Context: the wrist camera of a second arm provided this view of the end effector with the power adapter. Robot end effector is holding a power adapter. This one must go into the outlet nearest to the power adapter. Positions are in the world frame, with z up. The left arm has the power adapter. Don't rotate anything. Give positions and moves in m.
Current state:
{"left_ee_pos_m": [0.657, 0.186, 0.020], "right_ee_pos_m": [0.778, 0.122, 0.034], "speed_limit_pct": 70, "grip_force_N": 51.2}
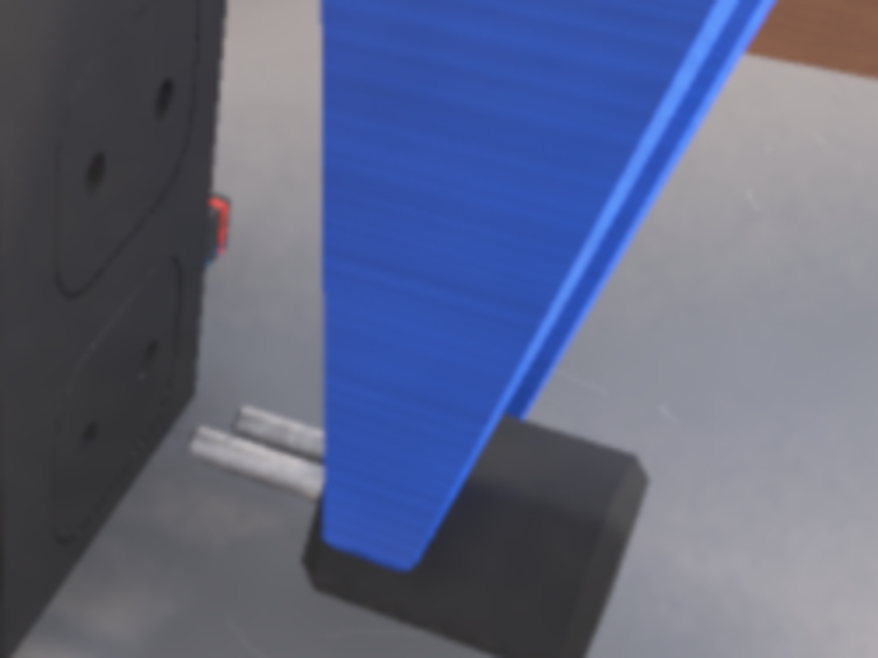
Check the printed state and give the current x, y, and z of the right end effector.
[0.778, 0.122, 0.034]
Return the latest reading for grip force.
51.2 N
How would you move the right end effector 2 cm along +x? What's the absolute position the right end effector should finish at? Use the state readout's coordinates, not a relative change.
[0.798, 0.122, 0.034]
